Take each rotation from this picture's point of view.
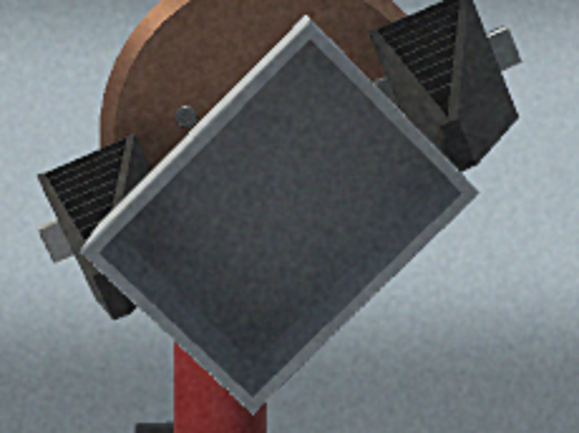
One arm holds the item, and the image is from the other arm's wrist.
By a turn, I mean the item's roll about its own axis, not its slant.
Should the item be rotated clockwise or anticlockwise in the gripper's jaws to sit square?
Clockwise
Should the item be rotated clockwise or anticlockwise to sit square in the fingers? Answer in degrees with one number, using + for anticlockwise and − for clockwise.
-22
